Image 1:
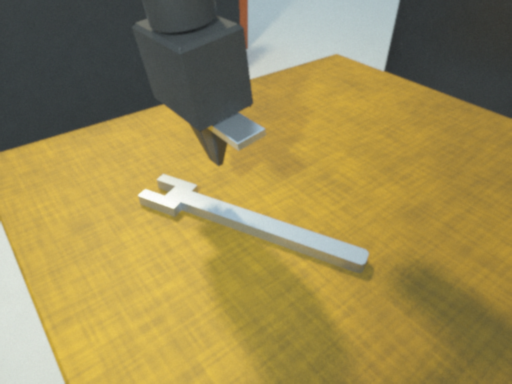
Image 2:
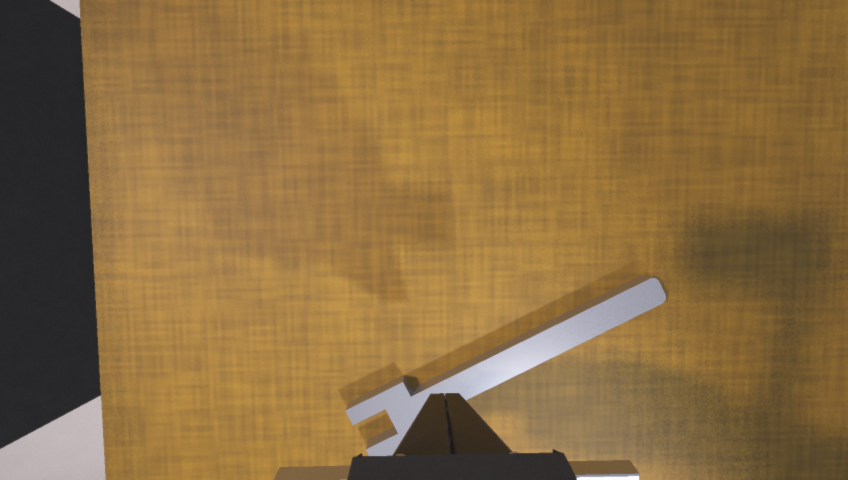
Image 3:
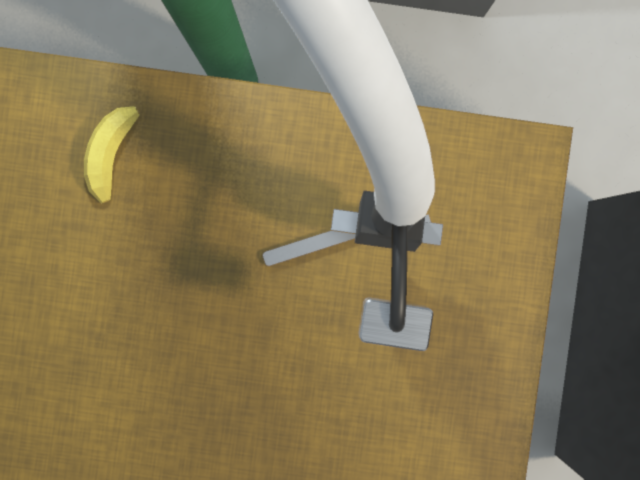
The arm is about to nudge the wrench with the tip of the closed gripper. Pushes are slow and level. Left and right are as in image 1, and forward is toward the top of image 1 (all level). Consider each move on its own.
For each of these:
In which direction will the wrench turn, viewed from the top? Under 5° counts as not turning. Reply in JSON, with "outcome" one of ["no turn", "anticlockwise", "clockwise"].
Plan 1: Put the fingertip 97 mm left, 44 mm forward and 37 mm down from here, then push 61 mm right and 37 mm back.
{"outcome": "no turn"}
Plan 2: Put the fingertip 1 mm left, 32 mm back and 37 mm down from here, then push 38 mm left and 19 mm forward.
{"outcome": "no turn"}
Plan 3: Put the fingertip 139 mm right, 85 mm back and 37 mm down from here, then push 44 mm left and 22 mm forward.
{"outcome": "no turn"}
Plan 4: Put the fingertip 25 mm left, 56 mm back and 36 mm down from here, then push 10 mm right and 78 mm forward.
{"outcome": "clockwise"}
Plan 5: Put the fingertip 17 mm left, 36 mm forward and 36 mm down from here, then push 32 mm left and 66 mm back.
{"outcome": "anticlockwise"}
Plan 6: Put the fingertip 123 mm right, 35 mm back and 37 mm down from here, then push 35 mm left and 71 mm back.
{"outcome": "clockwise"}
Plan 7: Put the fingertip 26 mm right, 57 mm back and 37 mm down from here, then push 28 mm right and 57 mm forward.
{"outcome": "anticlockwise"}
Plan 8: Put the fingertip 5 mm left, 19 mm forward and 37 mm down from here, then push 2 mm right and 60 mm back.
{"outcome": "anticlockwise"}
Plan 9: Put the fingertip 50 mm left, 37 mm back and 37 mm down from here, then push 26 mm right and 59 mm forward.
{"outcome": "clockwise"}
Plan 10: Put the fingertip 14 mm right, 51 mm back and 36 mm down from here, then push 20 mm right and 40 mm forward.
{"outcome": "anticlockwise"}
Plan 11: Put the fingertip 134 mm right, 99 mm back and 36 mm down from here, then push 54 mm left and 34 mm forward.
{"outcome": "no turn"}
